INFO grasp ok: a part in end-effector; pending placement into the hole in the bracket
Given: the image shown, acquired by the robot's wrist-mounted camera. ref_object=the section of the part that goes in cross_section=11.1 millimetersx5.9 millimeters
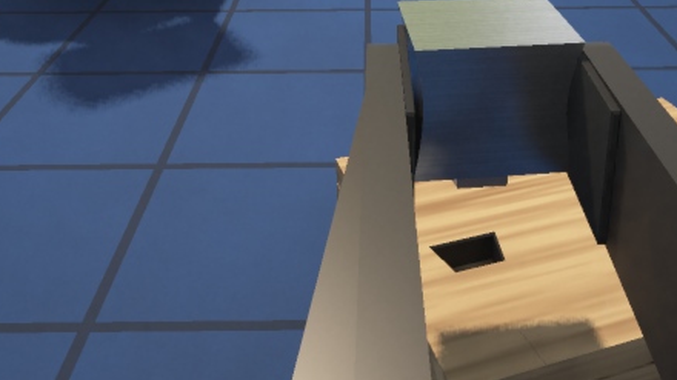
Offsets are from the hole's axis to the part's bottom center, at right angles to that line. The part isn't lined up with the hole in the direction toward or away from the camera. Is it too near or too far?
Too near
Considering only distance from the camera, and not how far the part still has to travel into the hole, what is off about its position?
It is too close to the camera
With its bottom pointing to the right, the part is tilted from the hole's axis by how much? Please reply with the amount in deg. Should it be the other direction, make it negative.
0
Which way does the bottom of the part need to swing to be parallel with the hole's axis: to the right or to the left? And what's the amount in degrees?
0°
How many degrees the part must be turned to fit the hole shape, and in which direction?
13° counterclockwise
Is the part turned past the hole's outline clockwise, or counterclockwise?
clockwise
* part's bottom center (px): (478, 177)
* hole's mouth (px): (471, 252)
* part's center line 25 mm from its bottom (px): (483, 40)
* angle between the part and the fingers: 90°
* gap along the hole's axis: 23.0 mm
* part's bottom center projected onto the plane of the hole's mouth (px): (473, 288)
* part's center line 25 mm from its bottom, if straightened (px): (483, 40)
